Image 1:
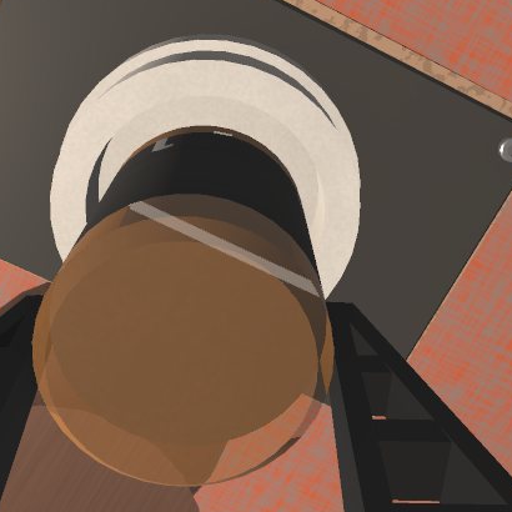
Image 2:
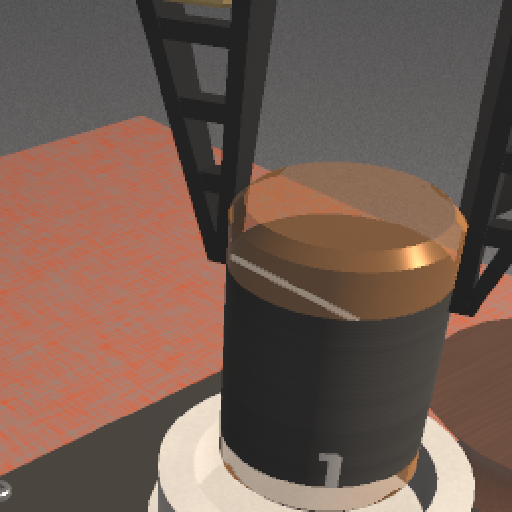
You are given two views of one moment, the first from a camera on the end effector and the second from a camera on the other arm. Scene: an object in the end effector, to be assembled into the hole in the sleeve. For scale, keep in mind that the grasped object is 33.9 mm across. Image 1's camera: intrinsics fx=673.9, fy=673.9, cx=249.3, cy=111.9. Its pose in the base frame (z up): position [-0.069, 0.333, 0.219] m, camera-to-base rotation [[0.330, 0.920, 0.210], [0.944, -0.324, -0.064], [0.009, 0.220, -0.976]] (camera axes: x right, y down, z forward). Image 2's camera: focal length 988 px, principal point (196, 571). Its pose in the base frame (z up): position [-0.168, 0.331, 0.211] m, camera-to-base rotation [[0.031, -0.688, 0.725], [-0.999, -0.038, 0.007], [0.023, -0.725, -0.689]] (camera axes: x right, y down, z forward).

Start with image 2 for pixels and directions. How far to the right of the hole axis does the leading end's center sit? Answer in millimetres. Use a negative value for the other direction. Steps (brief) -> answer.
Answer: Leading end at (316, 456), hole at (314, 465)
Gap along the axis ≈ 1.8 mm
Pushed straight in, it lands at (314, 465)
Its miss has a component of 0.0 px left
Scale that way ≈ 5.78 px/mm
Offset = 0.0 / 5.78 = 0.0 mm
=> 0.0
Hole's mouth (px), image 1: (205, 213)
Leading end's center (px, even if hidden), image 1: (204, 217)
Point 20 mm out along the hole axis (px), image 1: (197, 262)
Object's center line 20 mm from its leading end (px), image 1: (197, 268)
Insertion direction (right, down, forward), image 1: [-0.01, -0.22, 0.98]
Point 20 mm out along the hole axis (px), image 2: (328, 365)
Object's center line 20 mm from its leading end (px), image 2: (329, 355)
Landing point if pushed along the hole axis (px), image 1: (205, 213)
